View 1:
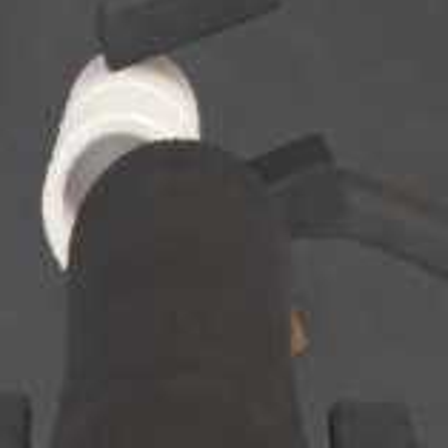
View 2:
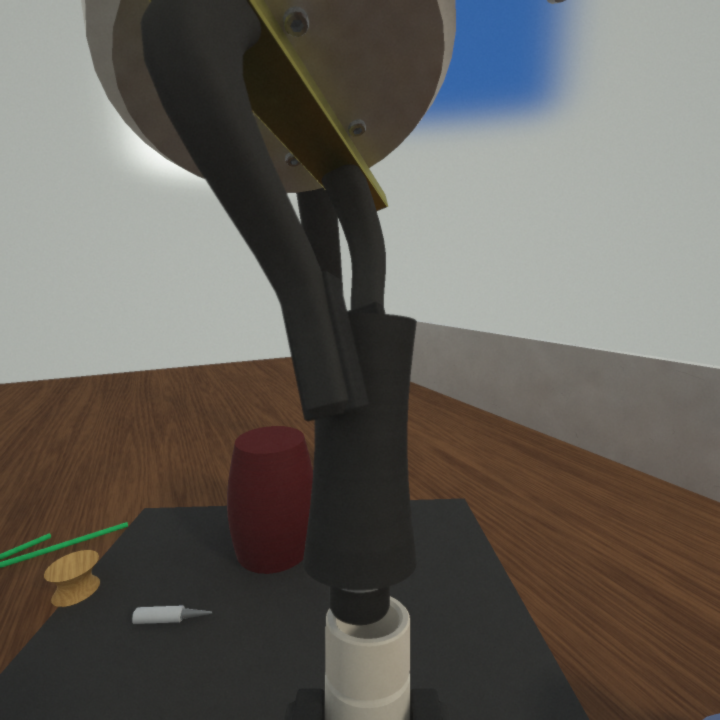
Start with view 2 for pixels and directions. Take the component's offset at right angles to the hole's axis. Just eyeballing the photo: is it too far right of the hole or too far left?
It's too far left.
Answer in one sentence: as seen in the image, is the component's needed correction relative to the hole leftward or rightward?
Its needed correction is rightward.
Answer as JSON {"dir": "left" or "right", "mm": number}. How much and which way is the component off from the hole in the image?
{"dir": "left", "mm": 1.9}
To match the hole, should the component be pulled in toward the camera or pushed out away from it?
Pushed out
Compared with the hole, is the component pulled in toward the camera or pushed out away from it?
Pulled in
